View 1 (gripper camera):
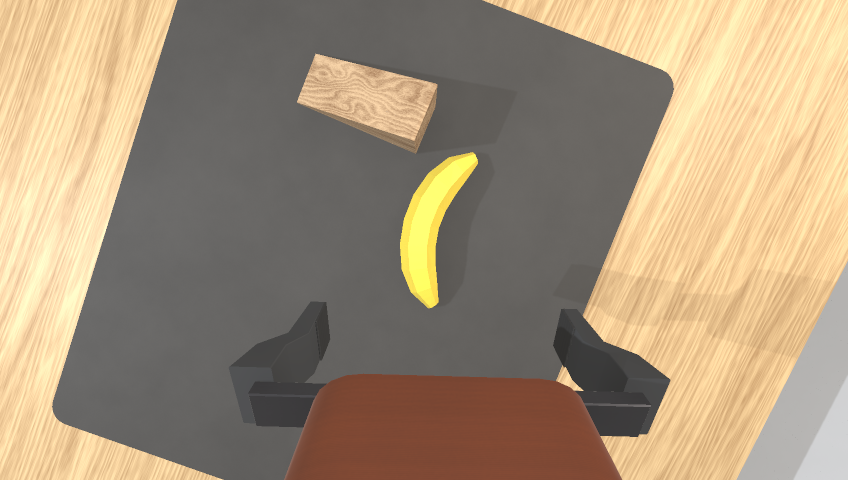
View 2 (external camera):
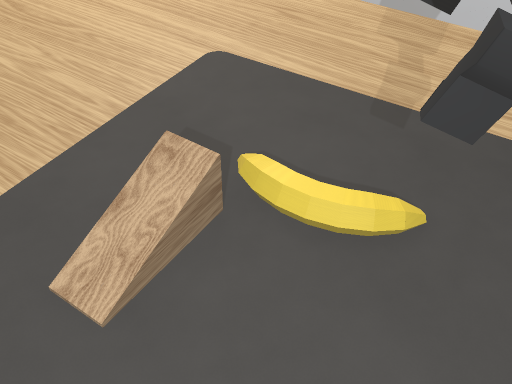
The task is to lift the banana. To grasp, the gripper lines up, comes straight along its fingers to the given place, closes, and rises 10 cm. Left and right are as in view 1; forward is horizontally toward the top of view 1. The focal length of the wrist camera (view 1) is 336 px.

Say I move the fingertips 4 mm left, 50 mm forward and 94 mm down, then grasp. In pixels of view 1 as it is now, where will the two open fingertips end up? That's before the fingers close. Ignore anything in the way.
[357, 216] and [503, 220]

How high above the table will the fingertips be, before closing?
12 mm

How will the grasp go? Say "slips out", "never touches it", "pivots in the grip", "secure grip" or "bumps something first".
secure grip

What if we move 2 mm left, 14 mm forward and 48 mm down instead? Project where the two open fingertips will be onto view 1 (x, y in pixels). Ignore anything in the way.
[347, 275] and [524, 280]

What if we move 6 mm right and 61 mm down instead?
[364, 292] and [529, 297]

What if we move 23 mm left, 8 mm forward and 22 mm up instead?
[256, 318] and [521, 326]

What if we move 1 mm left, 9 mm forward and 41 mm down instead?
[346, 285] and [528, 290]

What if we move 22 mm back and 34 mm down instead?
[345, 341] and [533, 346]

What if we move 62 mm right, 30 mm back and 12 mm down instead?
[455, 370] and [665, 375]

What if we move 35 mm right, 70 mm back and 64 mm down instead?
[408, 393] and [568, 397]
